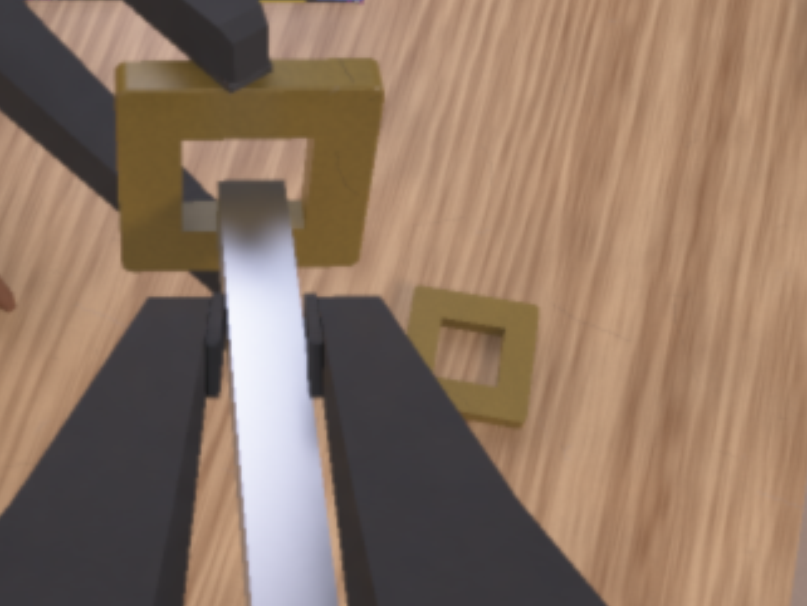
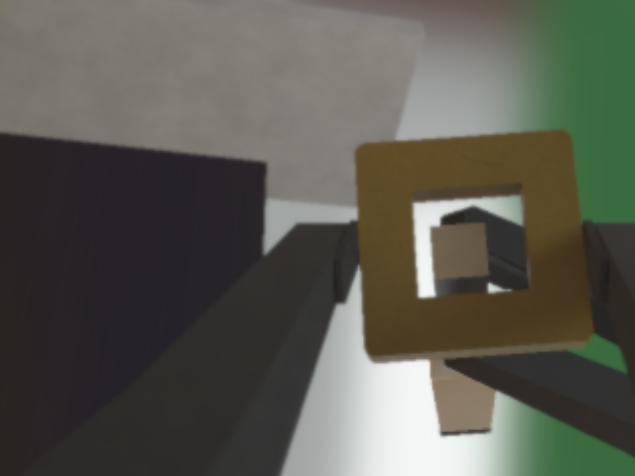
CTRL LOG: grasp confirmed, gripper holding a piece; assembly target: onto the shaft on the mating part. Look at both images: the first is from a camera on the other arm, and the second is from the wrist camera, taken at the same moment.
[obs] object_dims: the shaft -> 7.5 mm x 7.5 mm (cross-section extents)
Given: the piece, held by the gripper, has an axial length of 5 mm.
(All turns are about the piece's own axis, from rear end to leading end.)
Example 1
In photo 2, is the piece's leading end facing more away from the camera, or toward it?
Away

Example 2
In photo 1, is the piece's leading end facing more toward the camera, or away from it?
Toward

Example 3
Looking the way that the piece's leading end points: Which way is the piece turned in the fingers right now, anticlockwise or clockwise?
Anticlockwise

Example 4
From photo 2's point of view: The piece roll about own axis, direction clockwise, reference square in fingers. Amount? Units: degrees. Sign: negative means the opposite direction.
-4.5
